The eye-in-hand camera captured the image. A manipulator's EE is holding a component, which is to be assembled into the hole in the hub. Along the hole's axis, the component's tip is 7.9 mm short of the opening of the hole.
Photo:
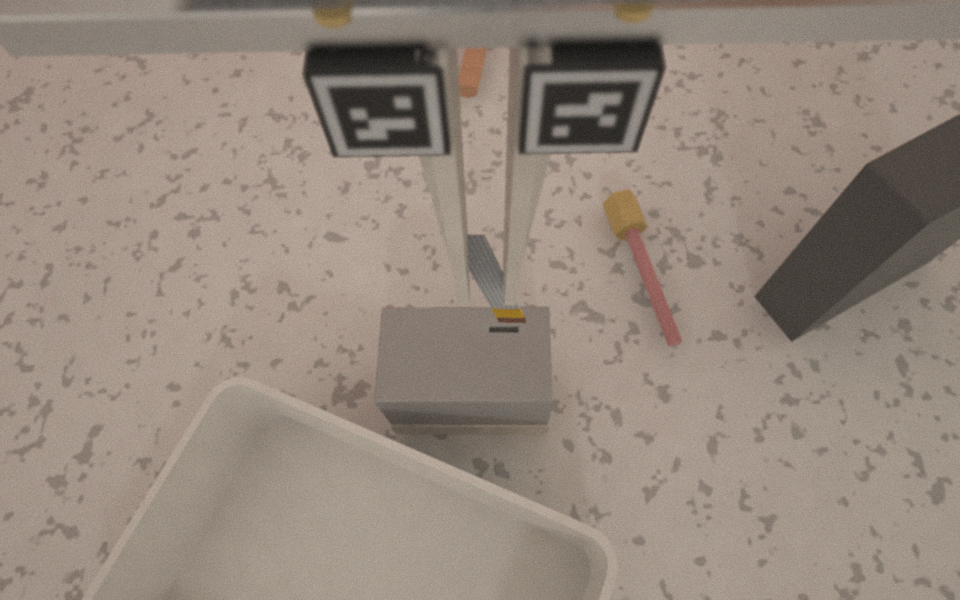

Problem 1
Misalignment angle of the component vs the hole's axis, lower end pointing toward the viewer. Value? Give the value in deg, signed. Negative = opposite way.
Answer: +1
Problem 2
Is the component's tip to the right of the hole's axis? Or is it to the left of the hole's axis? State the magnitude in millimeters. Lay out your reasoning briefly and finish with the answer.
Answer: Lower end at [512, 321], hole at [503, 329]
Gap along the axis ≈ 7.9 mm
Pushed straight in, it lands at [512, 331]
Its miss has a component of 8.8 px to the right
Scale that way ≈ 3.23 px/mm
Offset = 8.8 / 3.23 = 2.7 mm
Final answer: 2.7 mm right
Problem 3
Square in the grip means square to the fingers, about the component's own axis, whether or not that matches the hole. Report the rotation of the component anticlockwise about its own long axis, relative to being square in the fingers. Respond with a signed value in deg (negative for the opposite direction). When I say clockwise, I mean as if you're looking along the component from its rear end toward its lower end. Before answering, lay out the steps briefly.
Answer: Across its lower end, its midline runs from [499, 320] to [526, 321]
Square in the fingers, that would run from [499, 322] to [526, 319]
So it's rolled about 8° clockwise
Final answer: -8
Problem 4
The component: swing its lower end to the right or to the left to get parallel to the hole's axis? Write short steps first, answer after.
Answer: Lower end at [512, 321]
50 mm back along its center line: [467, 236]
If it were straight, that would be at [512, 235]
The difference has a component of 45.4 px to the left
At about 4.43 px/mm, that's 45.4 / 4.43 = 10.2 mm
Its rear end leans asin(10.2 / 50) = 12° that way, so its lower end points to the right
Final answer: left
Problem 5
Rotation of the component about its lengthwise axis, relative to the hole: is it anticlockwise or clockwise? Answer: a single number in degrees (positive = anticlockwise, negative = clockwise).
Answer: -7
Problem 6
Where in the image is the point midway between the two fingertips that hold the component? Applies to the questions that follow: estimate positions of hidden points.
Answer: [486, 288]
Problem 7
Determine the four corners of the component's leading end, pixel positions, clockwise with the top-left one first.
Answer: [499, 319], [526, 320], [525, 323], [499, 322]
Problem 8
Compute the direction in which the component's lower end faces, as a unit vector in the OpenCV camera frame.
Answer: [0.25, 0.41, 0.88]
